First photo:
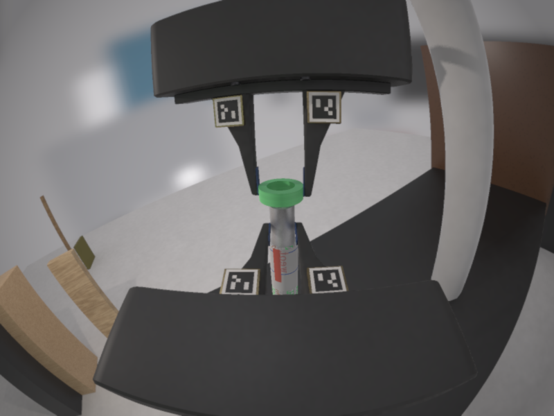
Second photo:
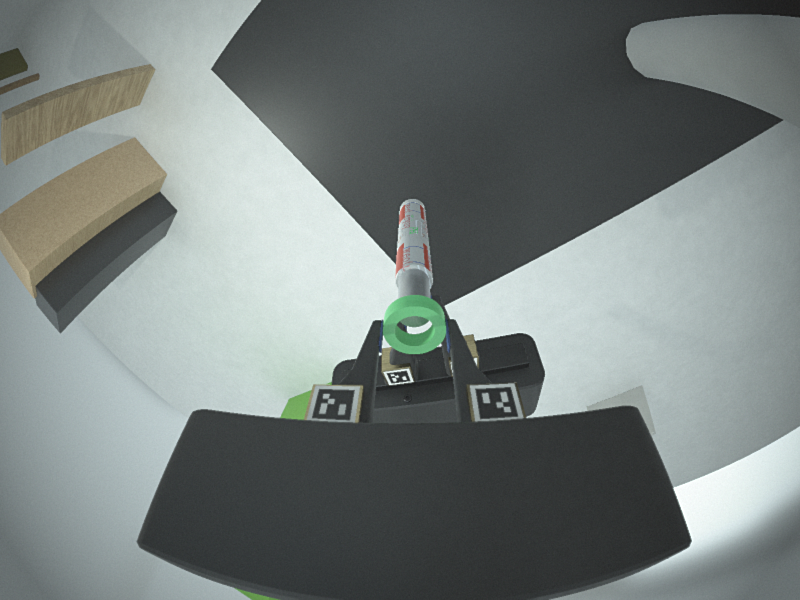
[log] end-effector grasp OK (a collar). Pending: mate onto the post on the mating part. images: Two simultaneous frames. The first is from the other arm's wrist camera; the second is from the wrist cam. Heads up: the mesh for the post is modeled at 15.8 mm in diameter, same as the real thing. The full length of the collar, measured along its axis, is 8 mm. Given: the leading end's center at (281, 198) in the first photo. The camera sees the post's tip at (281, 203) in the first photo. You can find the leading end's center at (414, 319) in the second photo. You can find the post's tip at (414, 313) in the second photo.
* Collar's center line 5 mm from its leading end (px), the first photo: (281, 190)
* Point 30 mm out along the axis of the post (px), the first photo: (279, 155)
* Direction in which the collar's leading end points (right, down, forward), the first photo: [0.05, 0.90, 0.43]
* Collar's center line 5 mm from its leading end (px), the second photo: (414, 326)
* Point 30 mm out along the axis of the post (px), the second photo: (414, 362)
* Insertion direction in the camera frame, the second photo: [0.03, -0.57, 0.82]
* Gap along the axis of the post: 3.8 mm
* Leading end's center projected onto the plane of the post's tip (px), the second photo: (414, 314)
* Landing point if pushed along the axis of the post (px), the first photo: (281, 203)
